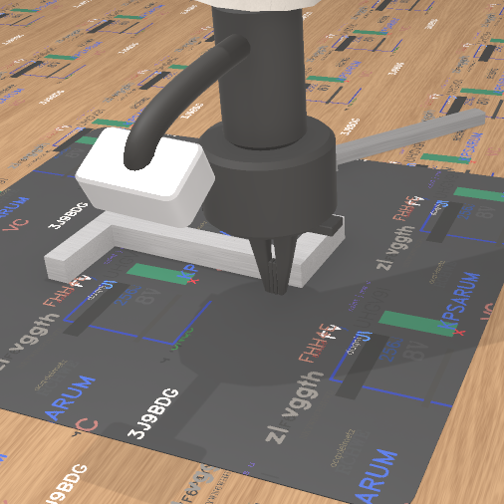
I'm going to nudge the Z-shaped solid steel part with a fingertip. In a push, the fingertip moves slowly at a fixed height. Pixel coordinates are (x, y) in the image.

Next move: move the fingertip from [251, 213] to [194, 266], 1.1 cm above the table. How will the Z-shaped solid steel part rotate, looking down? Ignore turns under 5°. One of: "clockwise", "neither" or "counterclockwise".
clockwise
